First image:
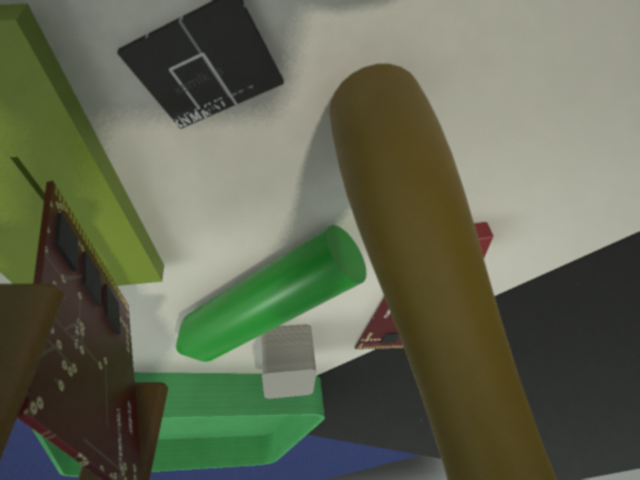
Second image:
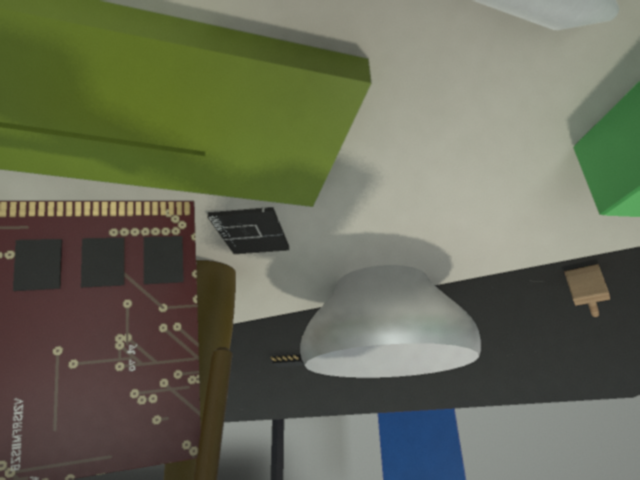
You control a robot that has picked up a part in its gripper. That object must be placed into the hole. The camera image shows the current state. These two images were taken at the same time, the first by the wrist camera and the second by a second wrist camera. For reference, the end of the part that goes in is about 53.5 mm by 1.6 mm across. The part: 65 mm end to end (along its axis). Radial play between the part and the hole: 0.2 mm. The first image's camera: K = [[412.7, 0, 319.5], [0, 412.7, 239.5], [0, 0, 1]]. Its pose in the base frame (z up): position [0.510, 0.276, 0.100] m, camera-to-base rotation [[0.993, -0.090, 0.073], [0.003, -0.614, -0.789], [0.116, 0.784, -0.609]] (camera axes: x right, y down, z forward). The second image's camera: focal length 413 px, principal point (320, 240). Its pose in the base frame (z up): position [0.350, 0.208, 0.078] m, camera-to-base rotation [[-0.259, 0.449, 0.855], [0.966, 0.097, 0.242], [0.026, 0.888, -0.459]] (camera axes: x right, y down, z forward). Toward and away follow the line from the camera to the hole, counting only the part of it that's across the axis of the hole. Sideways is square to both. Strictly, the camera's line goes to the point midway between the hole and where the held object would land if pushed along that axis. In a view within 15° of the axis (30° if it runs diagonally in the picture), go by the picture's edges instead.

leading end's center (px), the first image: (93, 252)
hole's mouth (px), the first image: (63, 223)
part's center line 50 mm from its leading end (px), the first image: (94, 403)
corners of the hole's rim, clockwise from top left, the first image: (10, 158), (18, 157), (101, 269), (96, 270)
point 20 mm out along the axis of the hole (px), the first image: (45, 276)
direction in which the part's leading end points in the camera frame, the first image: [-0.37, -0.65, 0.67]
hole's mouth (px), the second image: (91, 137)
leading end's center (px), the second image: (84, 201)
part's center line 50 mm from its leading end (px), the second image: (79, 408)
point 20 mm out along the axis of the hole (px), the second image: (71, 207)
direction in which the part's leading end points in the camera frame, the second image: [-0.08, -0.98, 0.19]
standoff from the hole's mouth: 11.7 mm
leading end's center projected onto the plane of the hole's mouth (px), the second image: (95, 164)
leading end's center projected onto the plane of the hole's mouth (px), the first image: (101, 222)
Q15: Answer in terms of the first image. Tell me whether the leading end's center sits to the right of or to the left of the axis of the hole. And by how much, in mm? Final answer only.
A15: right, 10.1 mm
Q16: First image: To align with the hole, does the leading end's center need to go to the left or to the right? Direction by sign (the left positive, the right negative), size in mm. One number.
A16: 10.1
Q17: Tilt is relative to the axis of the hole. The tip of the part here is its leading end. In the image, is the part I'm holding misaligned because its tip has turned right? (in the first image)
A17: No
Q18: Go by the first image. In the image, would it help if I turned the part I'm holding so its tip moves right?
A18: Yes
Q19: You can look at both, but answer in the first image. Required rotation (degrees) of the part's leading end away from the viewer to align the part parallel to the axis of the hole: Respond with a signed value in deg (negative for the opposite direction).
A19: -14.6
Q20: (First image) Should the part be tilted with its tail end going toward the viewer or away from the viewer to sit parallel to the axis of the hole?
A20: away
